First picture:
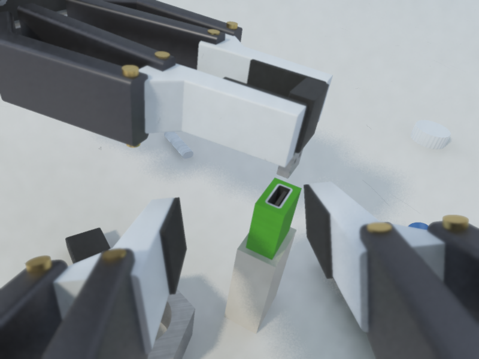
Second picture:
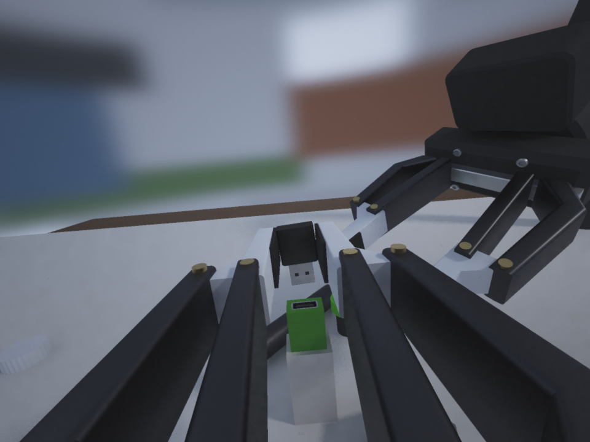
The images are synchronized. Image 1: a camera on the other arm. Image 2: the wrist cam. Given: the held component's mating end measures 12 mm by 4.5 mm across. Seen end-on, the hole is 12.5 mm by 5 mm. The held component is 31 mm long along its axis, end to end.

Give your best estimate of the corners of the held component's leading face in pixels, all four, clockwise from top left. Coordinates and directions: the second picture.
(291, 281), (314, 277), (315, 282), (291, 285)
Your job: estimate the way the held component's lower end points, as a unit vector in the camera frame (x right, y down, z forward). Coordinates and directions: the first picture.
[-0.16, 0.81, 0.56]
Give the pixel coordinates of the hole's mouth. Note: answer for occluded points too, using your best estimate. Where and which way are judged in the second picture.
(304, 305)
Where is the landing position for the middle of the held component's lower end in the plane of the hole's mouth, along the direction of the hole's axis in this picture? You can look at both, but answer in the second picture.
(305, 304)
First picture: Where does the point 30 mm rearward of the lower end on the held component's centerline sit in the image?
(309, 89)
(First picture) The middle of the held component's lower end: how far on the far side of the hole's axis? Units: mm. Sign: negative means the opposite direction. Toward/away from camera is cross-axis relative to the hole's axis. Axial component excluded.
-0.7
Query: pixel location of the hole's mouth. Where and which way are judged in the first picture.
(279, 195)
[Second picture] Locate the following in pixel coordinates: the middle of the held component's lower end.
(303, 281)
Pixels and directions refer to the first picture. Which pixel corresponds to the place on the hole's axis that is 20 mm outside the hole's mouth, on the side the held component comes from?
(290, 151)
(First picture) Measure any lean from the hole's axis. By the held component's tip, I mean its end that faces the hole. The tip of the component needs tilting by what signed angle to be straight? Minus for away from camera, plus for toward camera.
-3°
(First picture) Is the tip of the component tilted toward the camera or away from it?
toward
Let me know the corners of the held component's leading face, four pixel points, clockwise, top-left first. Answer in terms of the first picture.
(287, 159), (298, 164), (288, 179), (275, 174)
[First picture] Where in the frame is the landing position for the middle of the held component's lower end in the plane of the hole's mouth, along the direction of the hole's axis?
(280, 197)
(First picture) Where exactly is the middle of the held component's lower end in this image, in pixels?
(287, 169)
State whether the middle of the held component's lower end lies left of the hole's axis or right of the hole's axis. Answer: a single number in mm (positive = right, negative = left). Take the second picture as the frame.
0.6
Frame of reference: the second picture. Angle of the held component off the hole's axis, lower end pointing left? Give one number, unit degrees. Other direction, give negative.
-3
